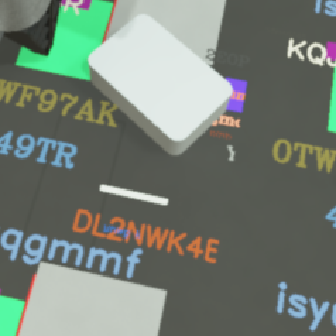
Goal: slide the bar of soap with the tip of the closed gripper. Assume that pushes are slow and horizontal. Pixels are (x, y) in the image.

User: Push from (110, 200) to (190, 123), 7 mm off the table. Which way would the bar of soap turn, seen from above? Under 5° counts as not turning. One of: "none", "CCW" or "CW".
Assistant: CCW
